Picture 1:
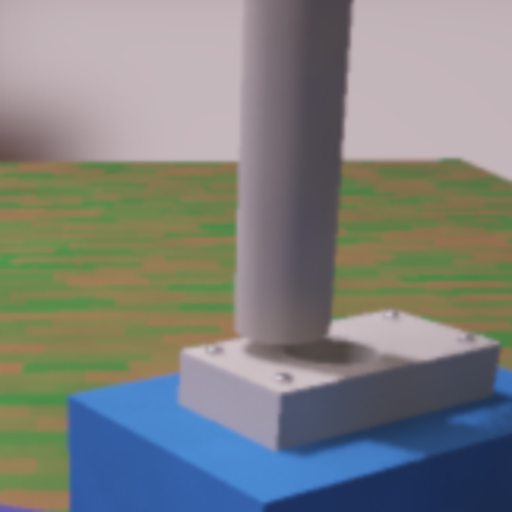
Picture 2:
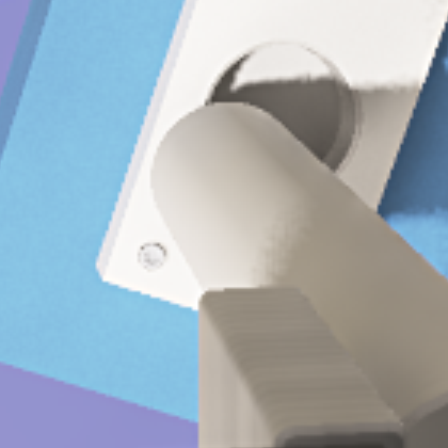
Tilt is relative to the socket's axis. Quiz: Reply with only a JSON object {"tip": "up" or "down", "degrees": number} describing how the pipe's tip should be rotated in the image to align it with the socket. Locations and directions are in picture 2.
{"tip": "down", "degrees": 4.0}

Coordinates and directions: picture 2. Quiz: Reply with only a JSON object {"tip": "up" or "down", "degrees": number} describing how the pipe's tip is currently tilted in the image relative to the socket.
{"tip": "up", "degrees": 4.0}

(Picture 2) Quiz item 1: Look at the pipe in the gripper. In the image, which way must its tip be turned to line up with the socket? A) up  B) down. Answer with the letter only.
B

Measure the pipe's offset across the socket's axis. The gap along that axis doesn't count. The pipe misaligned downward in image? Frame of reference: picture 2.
Yes

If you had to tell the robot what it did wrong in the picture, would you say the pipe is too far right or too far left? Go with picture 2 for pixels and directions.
I'd say it's too far left.

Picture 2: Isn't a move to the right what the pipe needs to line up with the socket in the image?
Yes
